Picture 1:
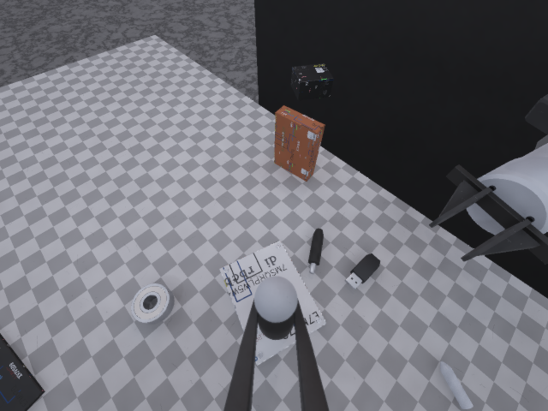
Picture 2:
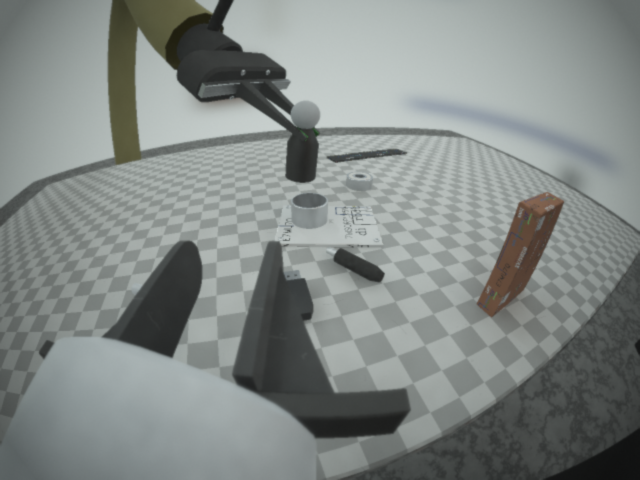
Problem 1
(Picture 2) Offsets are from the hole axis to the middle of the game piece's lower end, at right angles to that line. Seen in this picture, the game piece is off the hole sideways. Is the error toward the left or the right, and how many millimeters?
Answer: Toward the left, 8 mm

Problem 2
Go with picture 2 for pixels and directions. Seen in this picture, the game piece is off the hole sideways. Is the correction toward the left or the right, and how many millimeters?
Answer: Toward the right, 8 mm

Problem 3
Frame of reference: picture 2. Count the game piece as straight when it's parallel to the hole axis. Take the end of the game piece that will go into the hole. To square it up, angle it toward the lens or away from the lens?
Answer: Toward the lens

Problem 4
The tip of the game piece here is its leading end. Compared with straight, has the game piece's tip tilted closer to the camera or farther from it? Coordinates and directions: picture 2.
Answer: Farther from the camera.

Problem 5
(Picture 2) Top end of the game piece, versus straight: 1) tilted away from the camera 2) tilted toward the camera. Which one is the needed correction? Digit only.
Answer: 1

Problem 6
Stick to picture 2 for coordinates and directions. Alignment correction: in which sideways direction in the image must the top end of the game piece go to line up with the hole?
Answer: Left

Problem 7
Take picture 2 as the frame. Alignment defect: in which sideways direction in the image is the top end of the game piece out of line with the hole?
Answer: Right

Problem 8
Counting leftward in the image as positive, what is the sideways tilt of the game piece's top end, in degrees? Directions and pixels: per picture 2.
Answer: -5°

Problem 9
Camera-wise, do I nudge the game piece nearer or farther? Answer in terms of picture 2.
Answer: nearer
